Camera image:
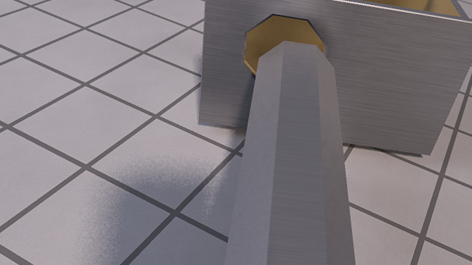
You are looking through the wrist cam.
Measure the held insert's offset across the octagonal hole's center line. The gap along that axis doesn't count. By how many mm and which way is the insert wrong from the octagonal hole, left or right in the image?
4.2 mm right
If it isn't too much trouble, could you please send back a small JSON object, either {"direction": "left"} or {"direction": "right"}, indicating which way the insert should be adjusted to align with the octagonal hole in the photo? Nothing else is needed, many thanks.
{"direction": "left"}
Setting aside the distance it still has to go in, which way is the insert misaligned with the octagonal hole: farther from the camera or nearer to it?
Farther
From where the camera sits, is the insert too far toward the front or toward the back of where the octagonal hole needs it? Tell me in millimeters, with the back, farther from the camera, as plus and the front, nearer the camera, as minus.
+1.9 mm
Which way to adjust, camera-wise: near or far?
Near.
